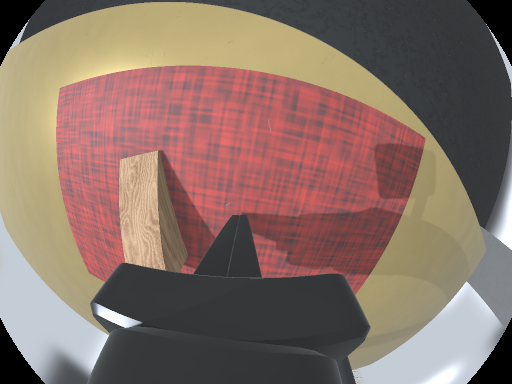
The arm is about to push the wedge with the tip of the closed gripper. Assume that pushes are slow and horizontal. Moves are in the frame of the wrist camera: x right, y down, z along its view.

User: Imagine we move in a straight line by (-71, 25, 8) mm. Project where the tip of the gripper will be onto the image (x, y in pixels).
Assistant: (161, 245)

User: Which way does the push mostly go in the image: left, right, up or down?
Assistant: left

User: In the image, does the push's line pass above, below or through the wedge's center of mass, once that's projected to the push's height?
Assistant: Below it

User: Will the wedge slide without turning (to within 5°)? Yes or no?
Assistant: No

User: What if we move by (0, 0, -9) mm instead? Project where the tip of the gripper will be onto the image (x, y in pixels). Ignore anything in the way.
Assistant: (238, 224)
